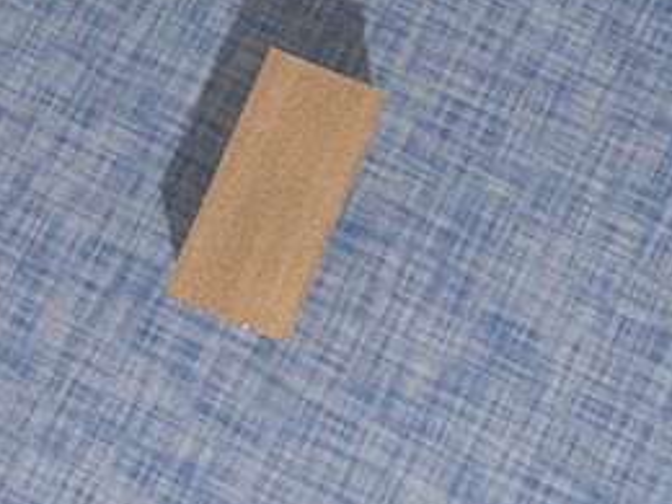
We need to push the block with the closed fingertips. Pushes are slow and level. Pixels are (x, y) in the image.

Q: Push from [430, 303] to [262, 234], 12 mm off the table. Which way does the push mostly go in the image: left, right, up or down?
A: left

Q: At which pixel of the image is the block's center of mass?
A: [278, 200]

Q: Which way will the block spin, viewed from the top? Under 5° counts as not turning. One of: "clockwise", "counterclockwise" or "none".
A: clockwise
